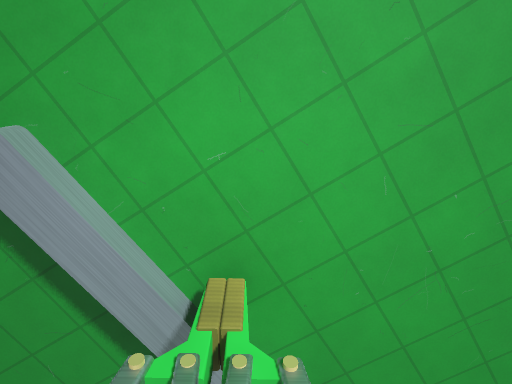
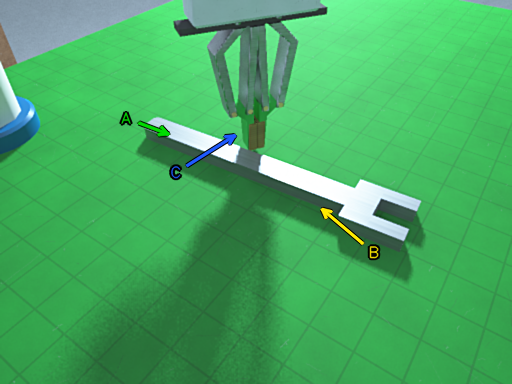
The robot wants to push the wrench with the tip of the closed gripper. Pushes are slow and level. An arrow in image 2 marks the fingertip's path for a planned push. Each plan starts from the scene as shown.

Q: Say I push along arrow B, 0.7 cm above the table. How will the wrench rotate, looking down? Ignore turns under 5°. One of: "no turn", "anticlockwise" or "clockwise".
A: no turn

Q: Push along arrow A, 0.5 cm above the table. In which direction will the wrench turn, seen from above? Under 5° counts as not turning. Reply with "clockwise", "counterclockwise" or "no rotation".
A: no rotation

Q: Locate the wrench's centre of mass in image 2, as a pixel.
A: (274, 174)
